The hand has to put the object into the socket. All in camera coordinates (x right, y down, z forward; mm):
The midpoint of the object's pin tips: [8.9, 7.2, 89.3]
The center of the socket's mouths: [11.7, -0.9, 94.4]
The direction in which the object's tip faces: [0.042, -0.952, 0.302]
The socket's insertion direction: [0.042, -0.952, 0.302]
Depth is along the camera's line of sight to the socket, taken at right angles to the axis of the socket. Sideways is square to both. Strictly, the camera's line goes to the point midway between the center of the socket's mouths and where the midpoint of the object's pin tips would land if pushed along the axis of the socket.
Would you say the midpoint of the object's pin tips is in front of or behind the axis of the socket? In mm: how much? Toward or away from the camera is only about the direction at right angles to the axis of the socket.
2.7 mm in front

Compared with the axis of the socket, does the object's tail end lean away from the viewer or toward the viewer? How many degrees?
0°

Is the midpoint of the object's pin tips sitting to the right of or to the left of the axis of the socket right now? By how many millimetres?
2.1 mm left
